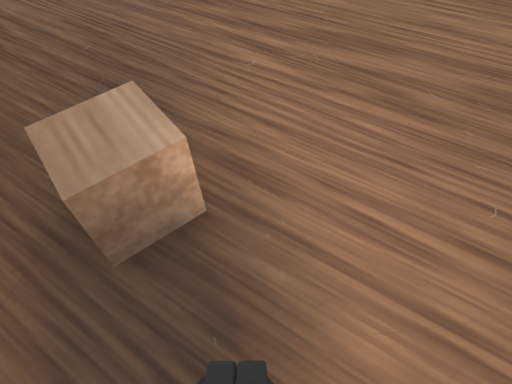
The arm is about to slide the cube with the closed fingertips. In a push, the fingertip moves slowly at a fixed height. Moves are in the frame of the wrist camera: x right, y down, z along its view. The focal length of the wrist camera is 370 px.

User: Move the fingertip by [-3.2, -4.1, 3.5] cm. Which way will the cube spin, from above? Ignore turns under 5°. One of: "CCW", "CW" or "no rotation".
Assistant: no rotation

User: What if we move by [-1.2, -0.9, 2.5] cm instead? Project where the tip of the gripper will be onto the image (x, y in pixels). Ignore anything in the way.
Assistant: [202, 309]

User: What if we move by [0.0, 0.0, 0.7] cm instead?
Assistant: [239, 367]
